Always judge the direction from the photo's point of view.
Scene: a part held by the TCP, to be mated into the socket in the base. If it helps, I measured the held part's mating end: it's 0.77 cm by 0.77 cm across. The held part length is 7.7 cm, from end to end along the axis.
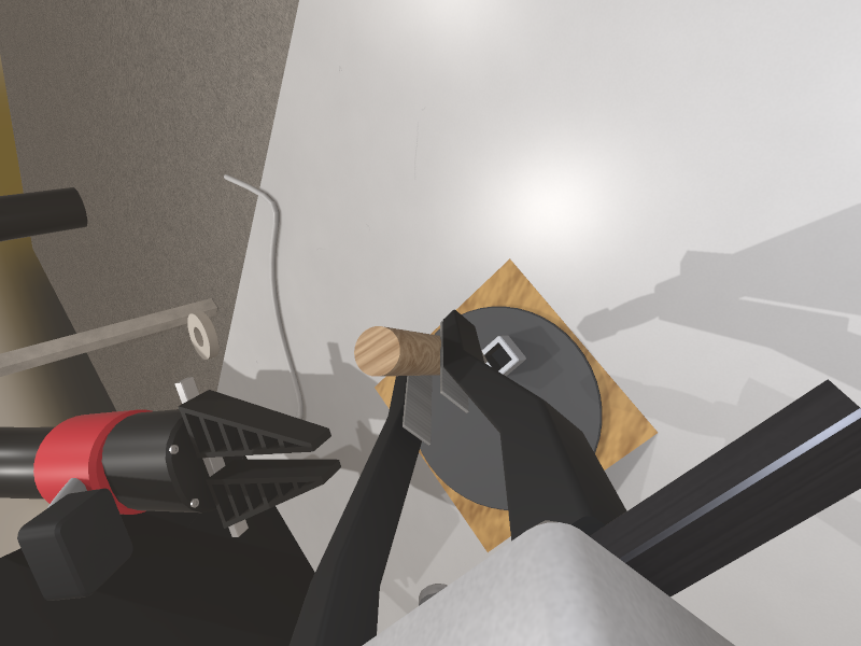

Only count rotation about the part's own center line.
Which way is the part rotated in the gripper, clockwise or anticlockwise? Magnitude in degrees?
Clockwise, 9°

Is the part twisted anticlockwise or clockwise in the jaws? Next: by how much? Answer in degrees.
Clockwise, 9°
